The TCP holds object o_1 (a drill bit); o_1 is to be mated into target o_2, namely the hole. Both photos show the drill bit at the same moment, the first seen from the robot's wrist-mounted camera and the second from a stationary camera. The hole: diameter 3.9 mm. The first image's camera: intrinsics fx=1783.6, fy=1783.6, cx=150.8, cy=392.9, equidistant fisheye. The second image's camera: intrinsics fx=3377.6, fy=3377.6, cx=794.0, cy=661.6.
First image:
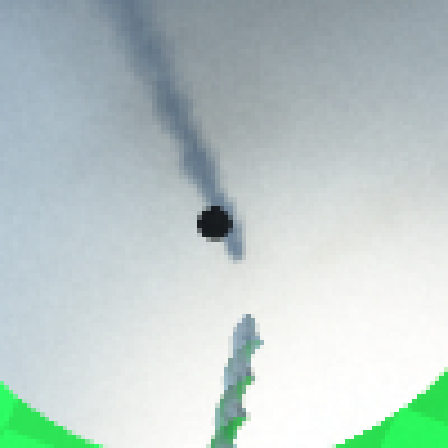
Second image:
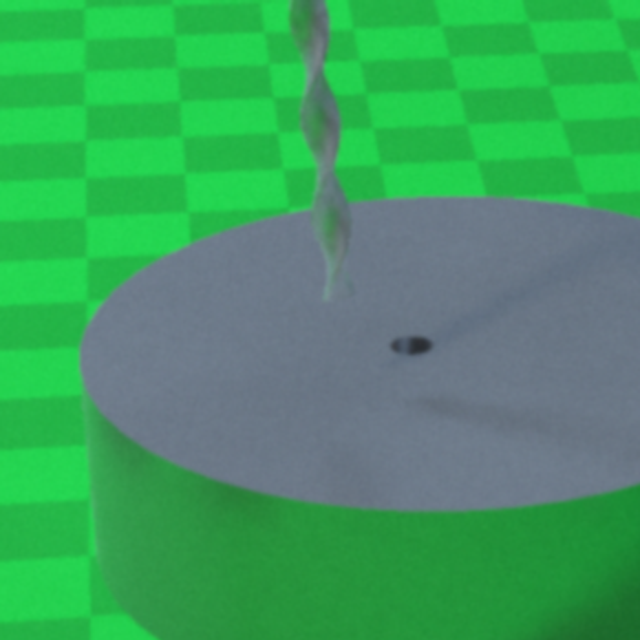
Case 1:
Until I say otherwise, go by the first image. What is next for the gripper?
Tilt the drill bit's tail end 7 degrees right, pivoting on its leading end. Move the drill bit 3 mm left and 9 mm closer to the camera. Then slide it straight in.
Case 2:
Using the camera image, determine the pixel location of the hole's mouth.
[214, 223]
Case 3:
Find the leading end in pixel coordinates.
[250, 328]
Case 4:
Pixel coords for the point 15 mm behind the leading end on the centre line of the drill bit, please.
[237, 389]
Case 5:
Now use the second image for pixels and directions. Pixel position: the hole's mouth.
[411, 345]
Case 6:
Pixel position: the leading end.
[339, 296]
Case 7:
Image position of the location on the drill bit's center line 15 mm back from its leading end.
[321, 127]
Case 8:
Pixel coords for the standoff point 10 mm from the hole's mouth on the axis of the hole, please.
[408, 242]
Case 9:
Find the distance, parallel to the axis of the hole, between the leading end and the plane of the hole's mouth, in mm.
8 mm
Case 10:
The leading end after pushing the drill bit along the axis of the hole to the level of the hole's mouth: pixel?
[343, 382]
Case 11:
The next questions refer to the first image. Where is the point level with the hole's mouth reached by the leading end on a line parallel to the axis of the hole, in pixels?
[247, 298]
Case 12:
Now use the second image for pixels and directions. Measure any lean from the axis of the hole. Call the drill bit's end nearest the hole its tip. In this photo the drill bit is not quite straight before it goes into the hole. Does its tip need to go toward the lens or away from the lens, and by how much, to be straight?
Away from the lens, 6°
